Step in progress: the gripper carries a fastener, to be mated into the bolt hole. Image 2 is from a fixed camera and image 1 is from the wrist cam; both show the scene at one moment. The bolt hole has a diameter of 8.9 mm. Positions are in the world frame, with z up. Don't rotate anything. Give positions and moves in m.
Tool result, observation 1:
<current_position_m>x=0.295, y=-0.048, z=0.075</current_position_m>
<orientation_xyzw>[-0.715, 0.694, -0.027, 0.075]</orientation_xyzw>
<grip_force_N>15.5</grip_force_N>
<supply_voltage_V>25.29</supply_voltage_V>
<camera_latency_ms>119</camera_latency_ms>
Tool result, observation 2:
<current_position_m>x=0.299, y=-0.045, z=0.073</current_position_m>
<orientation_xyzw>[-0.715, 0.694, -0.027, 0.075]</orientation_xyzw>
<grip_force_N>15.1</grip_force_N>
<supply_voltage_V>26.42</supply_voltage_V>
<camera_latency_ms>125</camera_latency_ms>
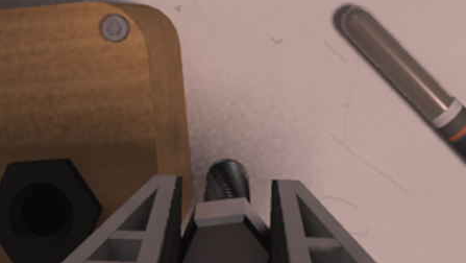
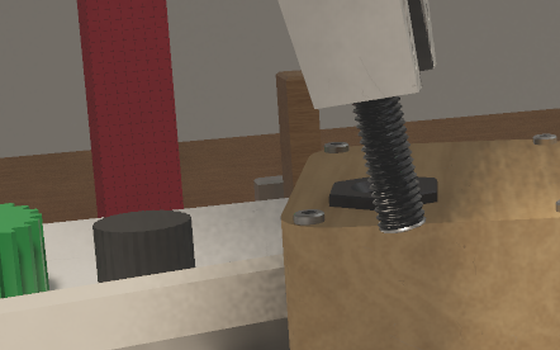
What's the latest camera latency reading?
125 ms
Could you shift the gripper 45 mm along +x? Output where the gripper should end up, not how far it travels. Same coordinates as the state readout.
x=0.344, y=-0.045, z=0.073
